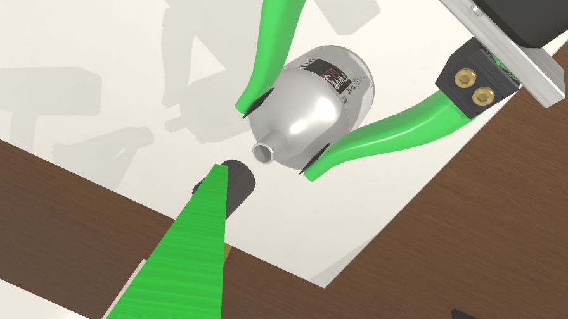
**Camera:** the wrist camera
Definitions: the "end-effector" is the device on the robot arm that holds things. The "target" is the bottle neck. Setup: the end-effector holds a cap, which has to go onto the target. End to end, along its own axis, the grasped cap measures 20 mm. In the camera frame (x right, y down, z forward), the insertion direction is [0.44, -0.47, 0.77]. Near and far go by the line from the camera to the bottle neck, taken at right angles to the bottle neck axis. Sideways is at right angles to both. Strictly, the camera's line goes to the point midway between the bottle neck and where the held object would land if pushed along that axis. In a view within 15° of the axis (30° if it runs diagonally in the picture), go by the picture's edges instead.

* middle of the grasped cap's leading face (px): (237, 177)
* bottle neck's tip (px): (262, 153)
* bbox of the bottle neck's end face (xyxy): [252, 142, 273, 164]
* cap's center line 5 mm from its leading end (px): (231, 183)
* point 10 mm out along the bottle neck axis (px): (252, 163)
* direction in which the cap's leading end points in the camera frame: [0.44, -0.47, 0.77]
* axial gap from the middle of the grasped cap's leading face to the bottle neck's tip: 22.3 mm
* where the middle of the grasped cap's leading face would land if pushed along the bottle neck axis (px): (262, 153)
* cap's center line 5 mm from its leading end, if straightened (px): (231, 183)
